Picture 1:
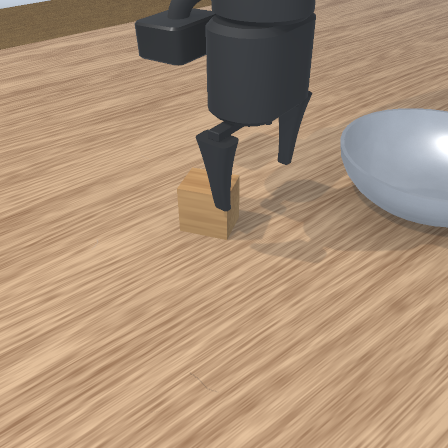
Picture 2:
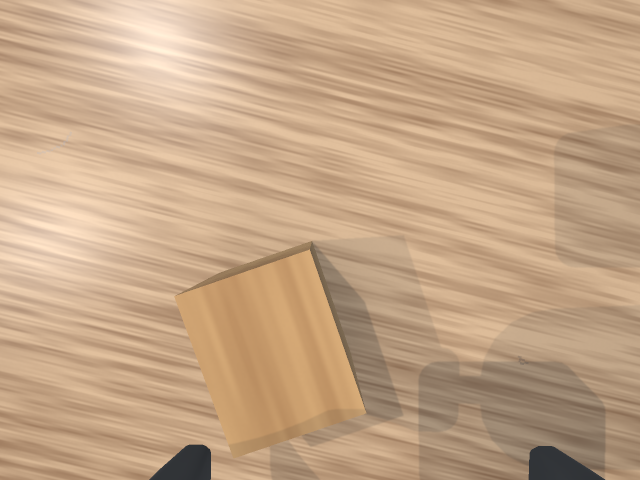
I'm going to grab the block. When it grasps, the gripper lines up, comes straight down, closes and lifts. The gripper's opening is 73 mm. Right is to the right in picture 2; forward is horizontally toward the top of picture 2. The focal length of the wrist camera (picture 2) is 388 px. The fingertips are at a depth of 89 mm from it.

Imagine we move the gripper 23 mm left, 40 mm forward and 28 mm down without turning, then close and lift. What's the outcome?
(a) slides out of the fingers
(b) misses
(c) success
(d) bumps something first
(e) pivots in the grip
c

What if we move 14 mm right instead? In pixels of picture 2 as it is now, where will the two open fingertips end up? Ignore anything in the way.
(271, 464) and (588, 466)
